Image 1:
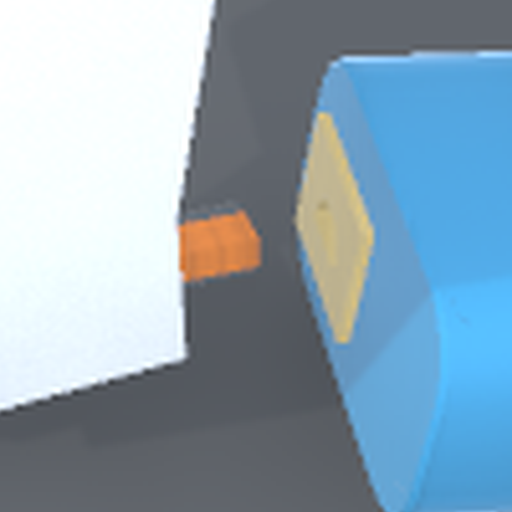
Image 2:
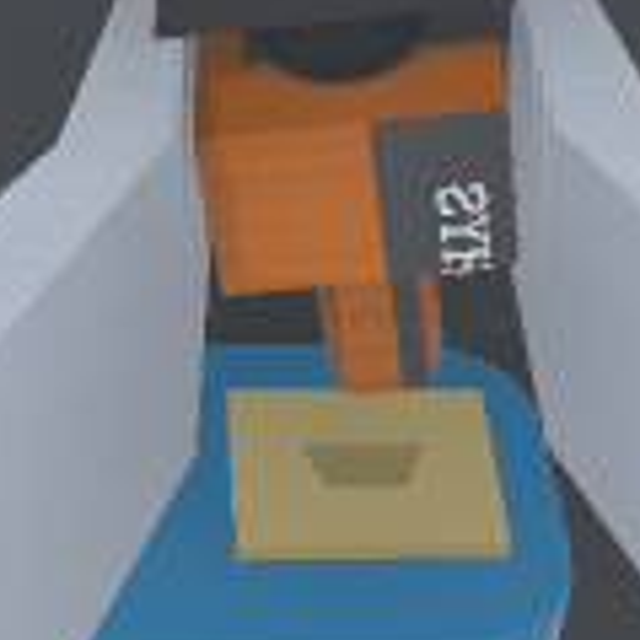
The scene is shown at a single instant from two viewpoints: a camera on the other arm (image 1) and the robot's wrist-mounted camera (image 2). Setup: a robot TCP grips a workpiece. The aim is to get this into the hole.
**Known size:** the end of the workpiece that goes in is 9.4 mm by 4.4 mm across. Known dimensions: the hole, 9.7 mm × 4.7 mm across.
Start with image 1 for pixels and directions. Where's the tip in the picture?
(245, 232)
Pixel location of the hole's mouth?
(326, 227)
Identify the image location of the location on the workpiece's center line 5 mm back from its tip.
(205, 240)
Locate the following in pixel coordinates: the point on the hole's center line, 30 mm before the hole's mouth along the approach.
(73, 239)
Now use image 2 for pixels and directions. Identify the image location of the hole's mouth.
(365, 464)
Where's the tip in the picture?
(387, 373)
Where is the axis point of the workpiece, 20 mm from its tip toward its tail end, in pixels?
(361, 180)
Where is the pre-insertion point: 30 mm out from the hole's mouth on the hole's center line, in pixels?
(405, 180)
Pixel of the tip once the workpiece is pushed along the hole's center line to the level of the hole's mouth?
(375, 455)
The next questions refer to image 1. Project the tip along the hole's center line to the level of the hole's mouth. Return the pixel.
(323, 228)
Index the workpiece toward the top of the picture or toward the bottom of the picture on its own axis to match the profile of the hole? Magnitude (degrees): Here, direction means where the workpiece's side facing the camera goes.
3° up
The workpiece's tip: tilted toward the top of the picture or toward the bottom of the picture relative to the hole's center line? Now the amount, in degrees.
8° up
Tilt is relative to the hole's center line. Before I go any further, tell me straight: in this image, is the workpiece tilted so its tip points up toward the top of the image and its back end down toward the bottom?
Yes
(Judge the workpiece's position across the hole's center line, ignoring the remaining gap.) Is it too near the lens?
No
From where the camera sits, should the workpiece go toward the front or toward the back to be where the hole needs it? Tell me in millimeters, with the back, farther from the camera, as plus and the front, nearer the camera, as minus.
-1 mm
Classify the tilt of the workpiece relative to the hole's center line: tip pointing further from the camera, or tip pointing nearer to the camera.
further
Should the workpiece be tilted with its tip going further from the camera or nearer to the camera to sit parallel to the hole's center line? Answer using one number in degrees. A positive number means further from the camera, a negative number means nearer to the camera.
-8
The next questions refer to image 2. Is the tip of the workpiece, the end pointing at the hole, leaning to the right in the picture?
Yes
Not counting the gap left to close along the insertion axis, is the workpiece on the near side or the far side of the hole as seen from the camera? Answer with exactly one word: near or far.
far
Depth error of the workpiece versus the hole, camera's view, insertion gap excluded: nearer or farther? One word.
farther
